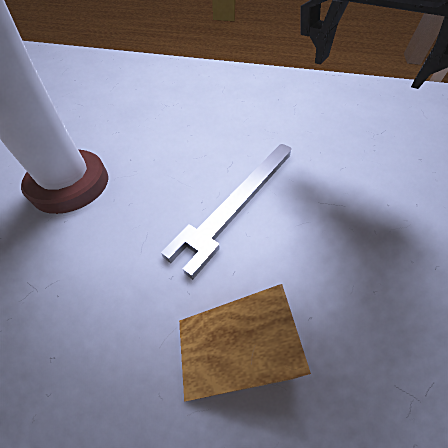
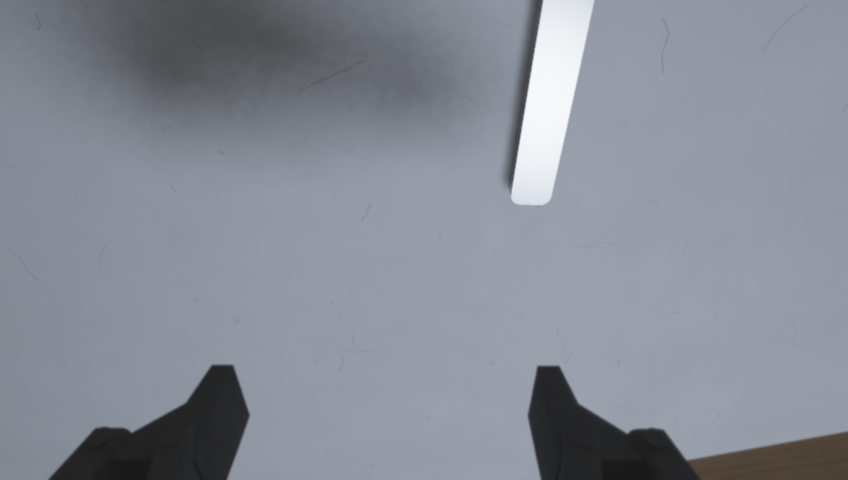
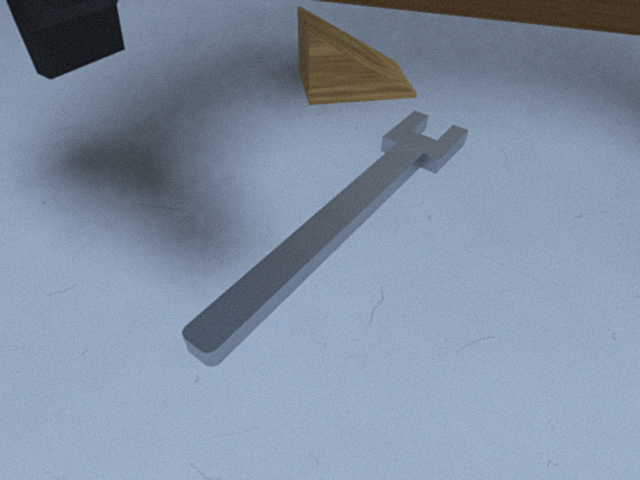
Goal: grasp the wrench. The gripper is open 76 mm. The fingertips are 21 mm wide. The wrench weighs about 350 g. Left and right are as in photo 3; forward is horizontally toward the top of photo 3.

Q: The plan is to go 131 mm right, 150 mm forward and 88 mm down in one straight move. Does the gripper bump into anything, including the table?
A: Yes.
